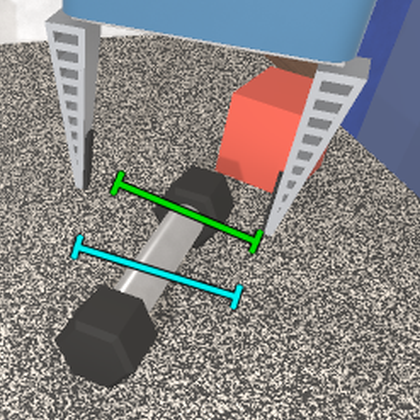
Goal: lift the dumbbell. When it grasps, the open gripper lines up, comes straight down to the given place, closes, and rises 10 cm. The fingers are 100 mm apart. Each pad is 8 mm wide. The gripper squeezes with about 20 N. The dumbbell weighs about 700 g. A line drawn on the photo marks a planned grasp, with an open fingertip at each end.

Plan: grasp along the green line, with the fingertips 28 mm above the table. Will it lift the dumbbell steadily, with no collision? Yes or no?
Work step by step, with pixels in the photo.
Open fingertips: (117, 183) and (256, 241)
Way in: clear.
The fingers overlap it by 12 mm from their tips.
They meet a corner or a slope.
That's too steep for friction to hold.
Answer: No
